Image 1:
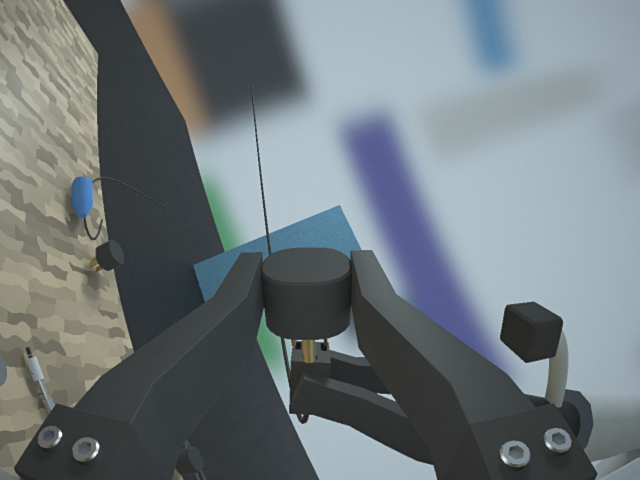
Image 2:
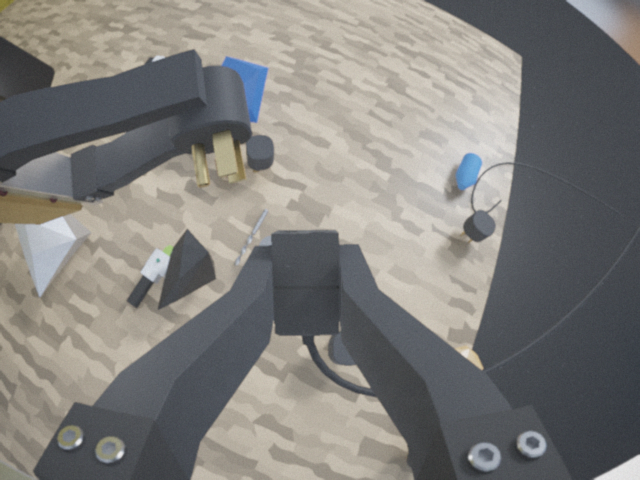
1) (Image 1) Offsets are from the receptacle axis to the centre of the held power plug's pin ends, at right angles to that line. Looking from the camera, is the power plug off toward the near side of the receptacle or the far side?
Near side
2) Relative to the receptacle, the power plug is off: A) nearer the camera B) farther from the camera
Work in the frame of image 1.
A
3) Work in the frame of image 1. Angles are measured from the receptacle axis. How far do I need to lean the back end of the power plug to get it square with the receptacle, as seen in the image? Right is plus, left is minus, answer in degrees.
4.4°
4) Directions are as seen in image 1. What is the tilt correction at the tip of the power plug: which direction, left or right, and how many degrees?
Left, 4.4°
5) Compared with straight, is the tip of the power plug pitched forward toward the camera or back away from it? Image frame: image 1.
The tip is pitched back away from the camera.
